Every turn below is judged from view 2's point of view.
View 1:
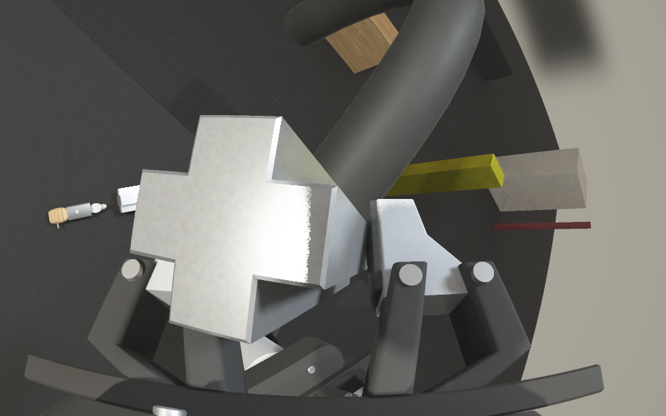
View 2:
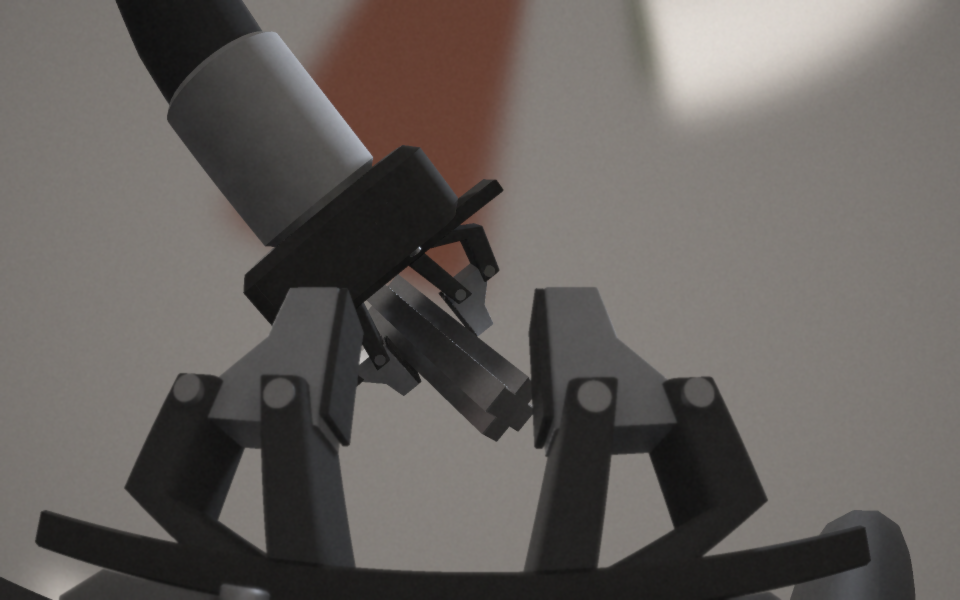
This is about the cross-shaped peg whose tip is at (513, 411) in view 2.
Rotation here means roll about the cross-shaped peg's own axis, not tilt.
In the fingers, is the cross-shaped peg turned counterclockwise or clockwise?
counterclockwise
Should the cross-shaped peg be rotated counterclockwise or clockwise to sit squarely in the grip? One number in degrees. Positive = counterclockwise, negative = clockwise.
-7
